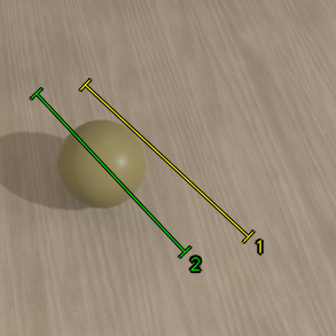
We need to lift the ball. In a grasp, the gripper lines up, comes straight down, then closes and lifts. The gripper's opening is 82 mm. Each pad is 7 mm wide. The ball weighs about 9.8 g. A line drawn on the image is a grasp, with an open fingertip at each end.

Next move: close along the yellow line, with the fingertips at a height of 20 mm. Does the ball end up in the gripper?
No.
